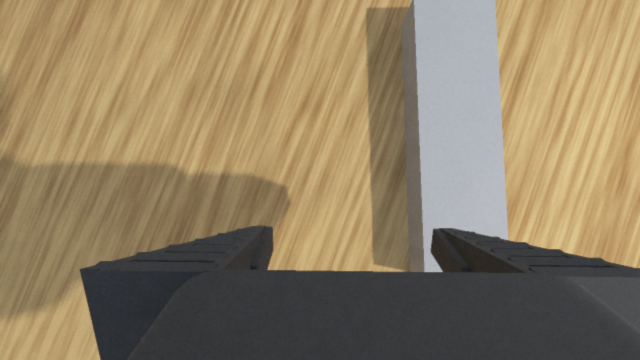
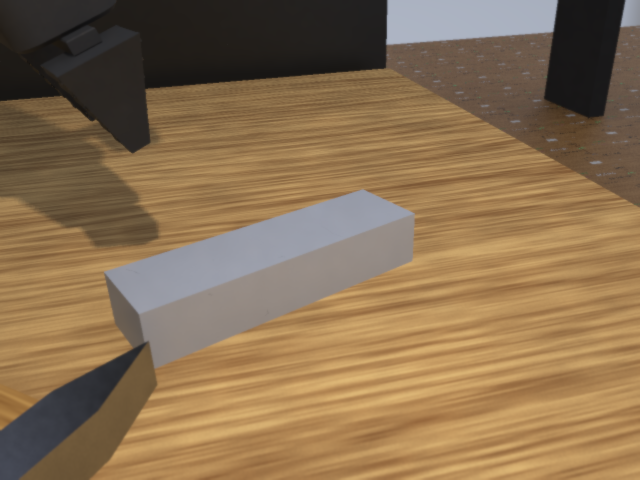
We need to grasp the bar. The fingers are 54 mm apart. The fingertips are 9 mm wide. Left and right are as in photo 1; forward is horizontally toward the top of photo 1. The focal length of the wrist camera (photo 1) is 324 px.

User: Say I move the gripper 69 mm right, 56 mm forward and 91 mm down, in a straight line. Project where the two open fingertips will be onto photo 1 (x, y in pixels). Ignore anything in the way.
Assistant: (404, 131) and (490, 132)

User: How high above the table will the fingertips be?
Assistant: -15 mm

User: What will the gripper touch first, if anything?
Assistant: The bar

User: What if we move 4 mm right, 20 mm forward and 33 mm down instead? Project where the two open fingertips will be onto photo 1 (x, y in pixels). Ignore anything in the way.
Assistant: (293, 183) and (414, 184)

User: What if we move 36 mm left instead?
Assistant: (168, 237) and (325, 239)
